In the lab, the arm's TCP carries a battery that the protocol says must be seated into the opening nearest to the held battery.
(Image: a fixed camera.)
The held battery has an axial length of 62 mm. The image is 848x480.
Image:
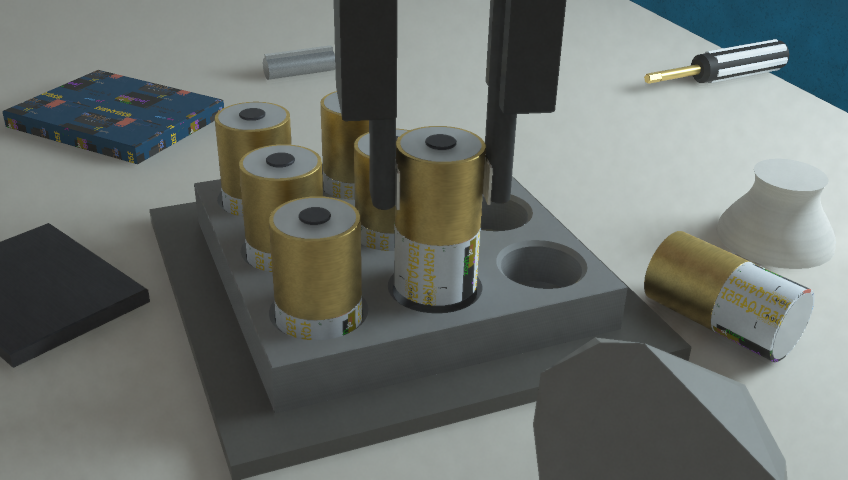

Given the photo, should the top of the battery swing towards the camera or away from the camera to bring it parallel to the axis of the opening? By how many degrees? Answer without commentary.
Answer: 0°
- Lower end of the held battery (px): (435, 282)
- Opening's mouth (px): (435, 285)
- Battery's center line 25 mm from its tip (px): (437, 228)
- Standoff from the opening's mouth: 2 mm
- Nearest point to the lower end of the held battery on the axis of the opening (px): (435, 282)
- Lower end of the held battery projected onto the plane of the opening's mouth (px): (435, 286)
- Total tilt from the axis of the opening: 0°
